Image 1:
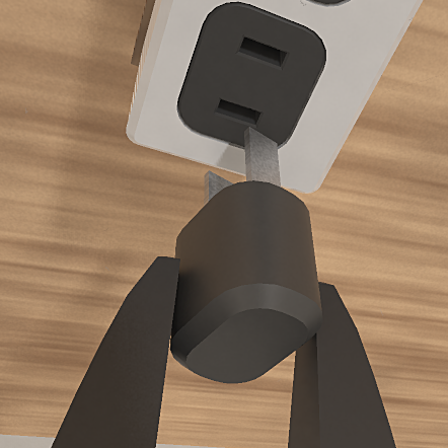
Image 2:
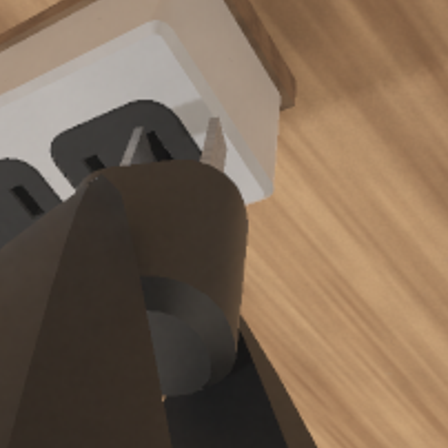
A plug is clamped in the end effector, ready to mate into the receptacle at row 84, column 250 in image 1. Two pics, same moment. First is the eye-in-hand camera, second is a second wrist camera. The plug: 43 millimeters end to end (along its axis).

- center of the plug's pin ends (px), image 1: (240, 158)
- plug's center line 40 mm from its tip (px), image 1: (246, 332)
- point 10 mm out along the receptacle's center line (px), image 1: (251, 116)
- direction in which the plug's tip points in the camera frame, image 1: [-0.12, -0.76, 0.64]
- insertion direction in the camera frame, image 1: [-0.10, -0.73, 0.68]
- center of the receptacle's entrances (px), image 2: (128, 162)
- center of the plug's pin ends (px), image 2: (181, 137)
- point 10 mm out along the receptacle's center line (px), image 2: (114, 200)
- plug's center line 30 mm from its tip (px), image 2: (144, 268)
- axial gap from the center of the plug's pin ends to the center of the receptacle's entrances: 3.2 mm
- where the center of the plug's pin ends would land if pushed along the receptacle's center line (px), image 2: (184, 126)
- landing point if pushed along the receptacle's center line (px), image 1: (240, 148)
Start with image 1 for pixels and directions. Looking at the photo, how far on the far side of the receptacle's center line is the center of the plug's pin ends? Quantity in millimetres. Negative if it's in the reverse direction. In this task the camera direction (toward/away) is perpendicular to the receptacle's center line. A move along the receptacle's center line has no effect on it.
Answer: 13.6
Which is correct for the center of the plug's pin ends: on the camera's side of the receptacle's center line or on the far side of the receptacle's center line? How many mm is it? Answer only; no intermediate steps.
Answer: far side, 13.6 mm
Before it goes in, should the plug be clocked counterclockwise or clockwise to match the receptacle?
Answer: counterclockwise
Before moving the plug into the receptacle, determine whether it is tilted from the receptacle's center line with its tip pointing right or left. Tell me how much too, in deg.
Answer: left, 1 deg
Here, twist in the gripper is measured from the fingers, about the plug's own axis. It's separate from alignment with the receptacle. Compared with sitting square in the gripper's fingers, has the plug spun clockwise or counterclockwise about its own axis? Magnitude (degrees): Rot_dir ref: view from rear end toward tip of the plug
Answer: clockwise, 24 deg
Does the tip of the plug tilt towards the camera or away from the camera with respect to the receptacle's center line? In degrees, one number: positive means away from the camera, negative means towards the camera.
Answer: -3
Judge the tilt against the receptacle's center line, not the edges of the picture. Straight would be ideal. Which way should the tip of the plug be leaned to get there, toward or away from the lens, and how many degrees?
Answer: Away from the lens, 3°
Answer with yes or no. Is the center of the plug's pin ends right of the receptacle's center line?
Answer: no
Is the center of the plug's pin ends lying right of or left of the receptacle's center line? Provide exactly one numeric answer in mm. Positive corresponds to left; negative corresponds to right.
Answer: 2.0
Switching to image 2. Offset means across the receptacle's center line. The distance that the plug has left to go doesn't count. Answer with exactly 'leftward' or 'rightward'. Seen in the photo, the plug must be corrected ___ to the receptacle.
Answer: leftward
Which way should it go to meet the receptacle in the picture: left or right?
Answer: Left
